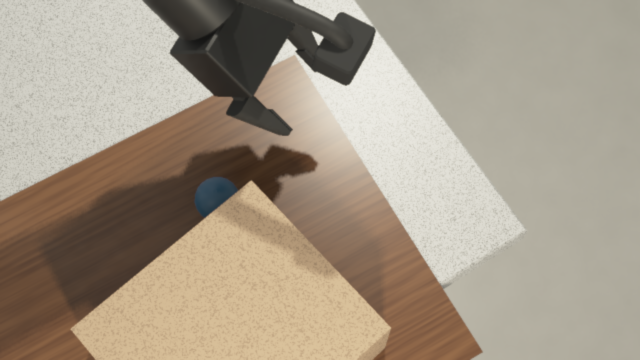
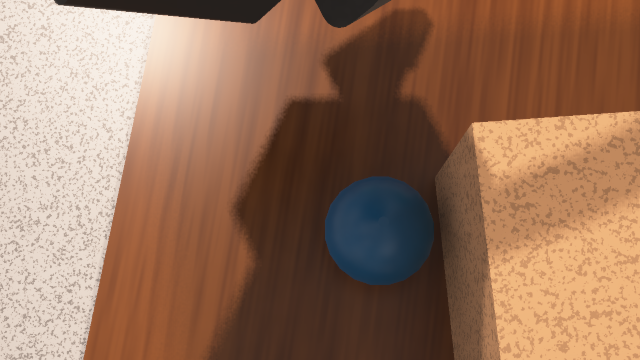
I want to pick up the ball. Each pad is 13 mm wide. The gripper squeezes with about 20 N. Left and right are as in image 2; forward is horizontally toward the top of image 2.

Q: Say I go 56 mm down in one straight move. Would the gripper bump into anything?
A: No.
